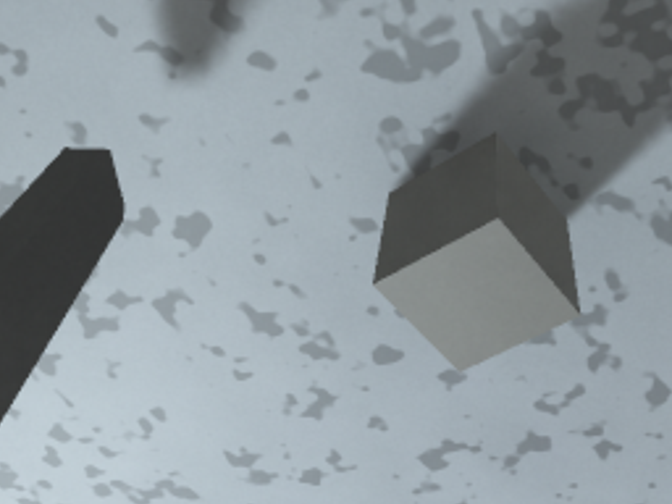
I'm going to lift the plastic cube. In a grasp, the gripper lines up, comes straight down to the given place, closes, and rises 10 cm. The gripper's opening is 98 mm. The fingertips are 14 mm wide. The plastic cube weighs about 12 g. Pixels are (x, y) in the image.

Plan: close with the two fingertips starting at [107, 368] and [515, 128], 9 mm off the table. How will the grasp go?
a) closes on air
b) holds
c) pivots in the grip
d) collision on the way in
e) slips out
e
